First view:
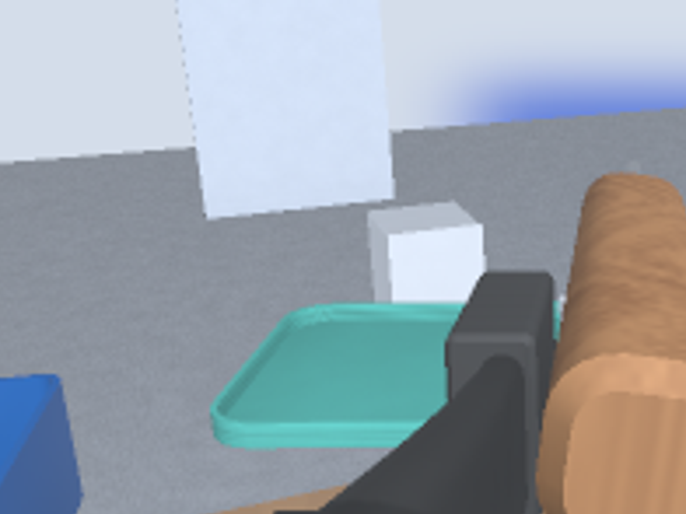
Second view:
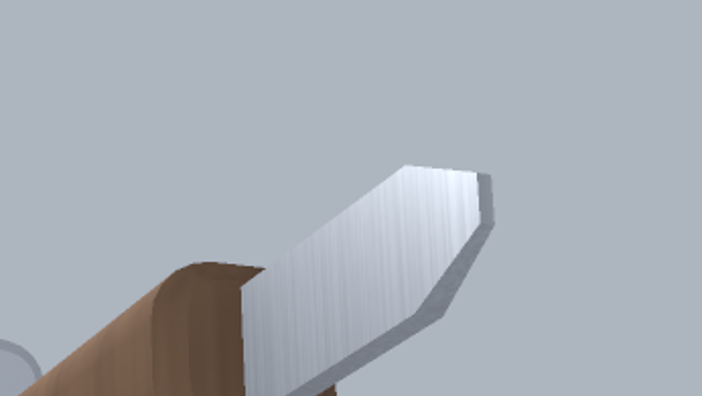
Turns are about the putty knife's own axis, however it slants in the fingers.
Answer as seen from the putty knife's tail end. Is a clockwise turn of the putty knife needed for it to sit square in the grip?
no
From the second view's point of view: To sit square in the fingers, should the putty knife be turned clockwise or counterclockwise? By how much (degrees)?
clockwise, 8°
